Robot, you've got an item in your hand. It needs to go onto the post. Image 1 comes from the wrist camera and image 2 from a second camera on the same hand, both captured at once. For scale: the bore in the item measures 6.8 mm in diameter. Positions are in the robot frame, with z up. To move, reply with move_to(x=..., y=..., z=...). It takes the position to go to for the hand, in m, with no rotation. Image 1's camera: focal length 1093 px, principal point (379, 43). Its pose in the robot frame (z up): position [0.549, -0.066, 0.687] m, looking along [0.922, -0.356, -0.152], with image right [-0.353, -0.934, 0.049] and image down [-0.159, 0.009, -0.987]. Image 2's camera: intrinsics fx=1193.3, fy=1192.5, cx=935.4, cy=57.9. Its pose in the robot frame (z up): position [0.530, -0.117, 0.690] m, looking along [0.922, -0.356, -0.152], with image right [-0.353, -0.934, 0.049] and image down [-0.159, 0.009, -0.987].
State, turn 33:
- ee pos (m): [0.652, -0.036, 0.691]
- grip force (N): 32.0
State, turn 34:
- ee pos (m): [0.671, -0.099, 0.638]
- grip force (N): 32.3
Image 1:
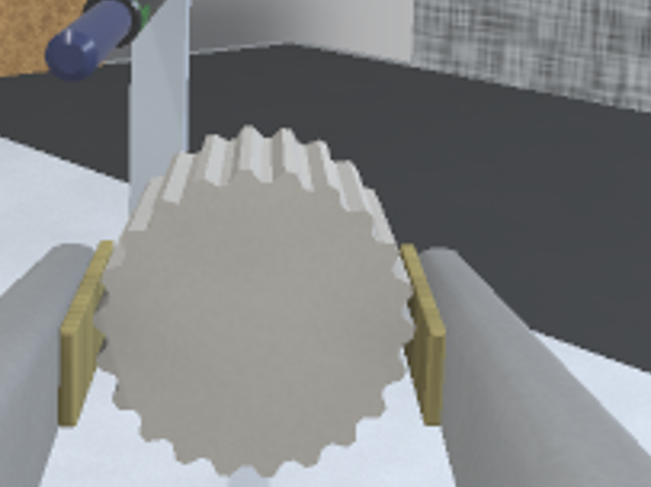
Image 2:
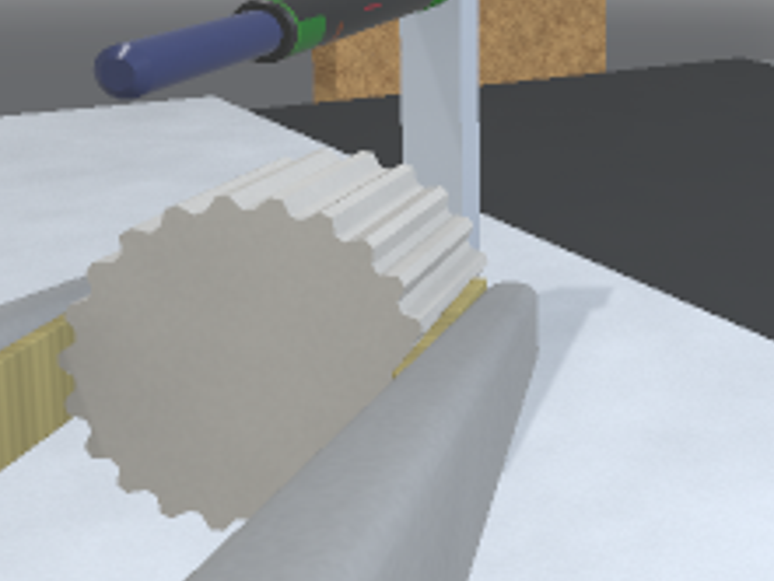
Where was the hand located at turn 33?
[0.652, -0.036, 0.691]
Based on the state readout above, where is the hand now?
[0.671, -0.099, 0.638]
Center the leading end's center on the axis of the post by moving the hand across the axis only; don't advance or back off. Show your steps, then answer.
Now at [0.671, -0.099, 0.638]
Move by [0.006, 0.023, 0.025]
x: 0.671 + 0.006 = 0.677
y: -0.099 + 0.023 = -0.076
z: 0.638 + 0.025 = 0.663
So: move_to(x=0.677, y=-0.076, z=0.663)
